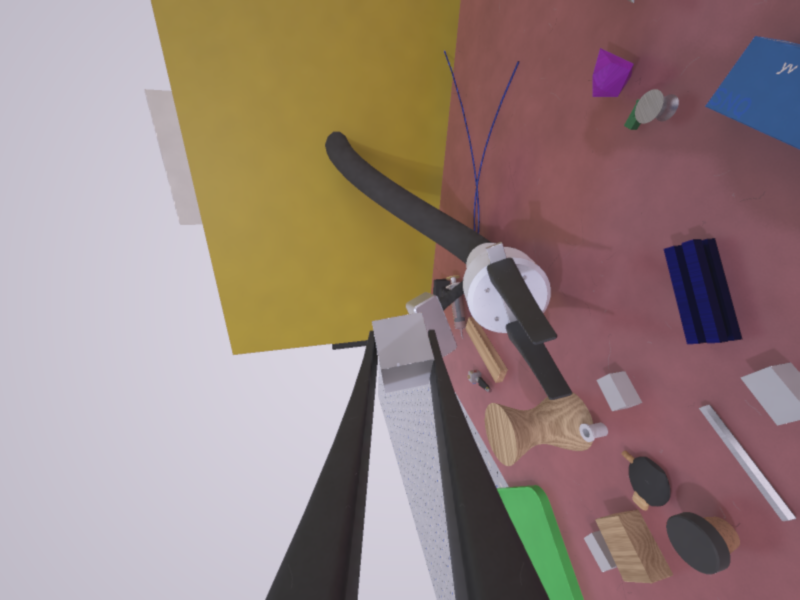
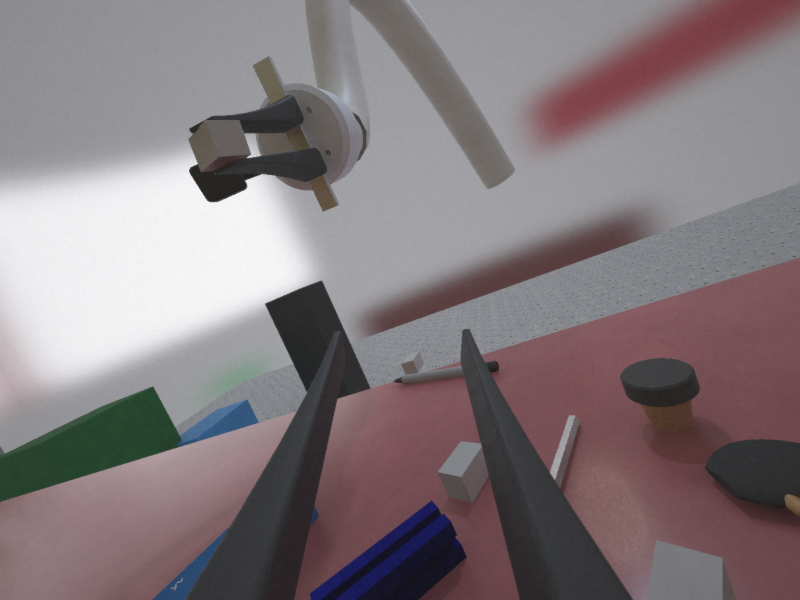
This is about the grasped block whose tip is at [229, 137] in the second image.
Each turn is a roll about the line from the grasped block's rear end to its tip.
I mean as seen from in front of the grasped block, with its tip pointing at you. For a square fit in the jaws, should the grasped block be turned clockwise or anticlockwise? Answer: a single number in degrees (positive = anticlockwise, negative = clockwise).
11

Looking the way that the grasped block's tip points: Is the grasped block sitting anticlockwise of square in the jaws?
Yes

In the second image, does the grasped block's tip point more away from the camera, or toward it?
Toward
